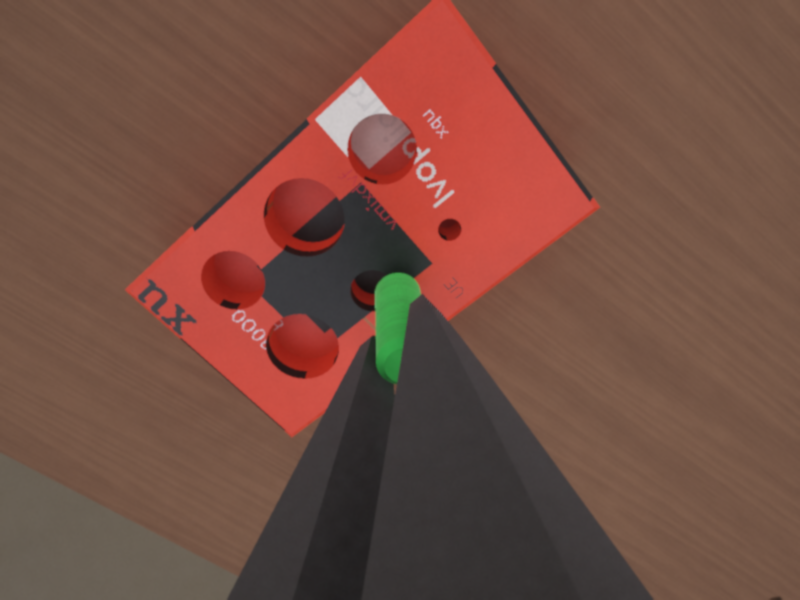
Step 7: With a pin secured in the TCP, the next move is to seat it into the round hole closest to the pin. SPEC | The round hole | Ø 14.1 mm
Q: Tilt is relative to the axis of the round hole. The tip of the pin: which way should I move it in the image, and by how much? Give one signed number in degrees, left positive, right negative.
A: -3°
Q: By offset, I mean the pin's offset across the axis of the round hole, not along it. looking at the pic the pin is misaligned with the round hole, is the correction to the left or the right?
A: to the left
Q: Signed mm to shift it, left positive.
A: 8 mm
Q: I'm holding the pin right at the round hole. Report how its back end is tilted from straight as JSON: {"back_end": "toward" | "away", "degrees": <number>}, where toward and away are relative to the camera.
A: {"back_end": "away", "degrees": 2}
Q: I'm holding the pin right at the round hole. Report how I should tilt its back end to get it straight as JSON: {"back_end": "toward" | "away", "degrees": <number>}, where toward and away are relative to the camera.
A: {"back_end": "toward", "degrees": 2}
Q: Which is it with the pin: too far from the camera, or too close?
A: Too close to the camera, 2 mm.
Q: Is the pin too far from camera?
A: No
